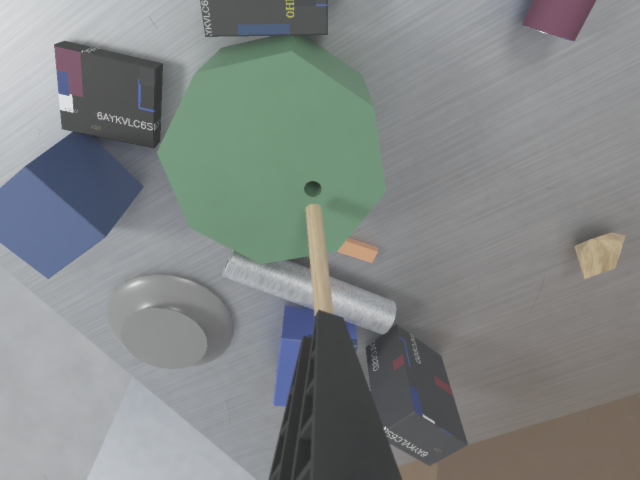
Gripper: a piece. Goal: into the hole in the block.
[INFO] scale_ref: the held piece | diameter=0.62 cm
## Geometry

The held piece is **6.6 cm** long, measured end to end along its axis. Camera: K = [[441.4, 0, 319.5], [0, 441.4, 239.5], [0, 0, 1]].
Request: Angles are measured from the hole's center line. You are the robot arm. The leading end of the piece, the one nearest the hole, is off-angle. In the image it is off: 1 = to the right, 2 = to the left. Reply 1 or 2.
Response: 2
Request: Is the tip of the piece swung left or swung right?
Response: It's swung left.
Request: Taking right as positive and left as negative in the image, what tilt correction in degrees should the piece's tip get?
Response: 6°
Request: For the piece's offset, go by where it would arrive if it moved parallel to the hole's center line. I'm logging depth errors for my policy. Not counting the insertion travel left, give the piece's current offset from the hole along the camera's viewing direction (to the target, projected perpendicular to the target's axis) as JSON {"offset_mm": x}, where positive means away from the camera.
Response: {"offset_mm": 5.4}
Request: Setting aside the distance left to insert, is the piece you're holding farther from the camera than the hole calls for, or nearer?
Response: Farther
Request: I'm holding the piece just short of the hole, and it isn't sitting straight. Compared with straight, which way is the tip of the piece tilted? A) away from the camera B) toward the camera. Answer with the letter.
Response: B
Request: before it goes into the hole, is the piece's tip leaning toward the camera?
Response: yes
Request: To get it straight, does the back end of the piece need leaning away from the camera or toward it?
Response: Toward the camera
